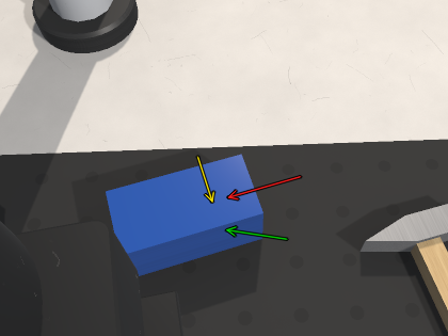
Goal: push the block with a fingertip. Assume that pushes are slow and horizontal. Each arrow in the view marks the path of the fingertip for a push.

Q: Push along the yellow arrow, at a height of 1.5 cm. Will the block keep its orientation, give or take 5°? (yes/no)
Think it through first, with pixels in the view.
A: The push goes from (197, 156) to (212, 201).
In the view, it goes mostly down.
The center of mass is at (187, 216). Projected to the push's height, it's at (188, 220).
The push's line passes right of the center of mass.
Pushing down, right of the center of mass, turns it clockwise.
Answer: no
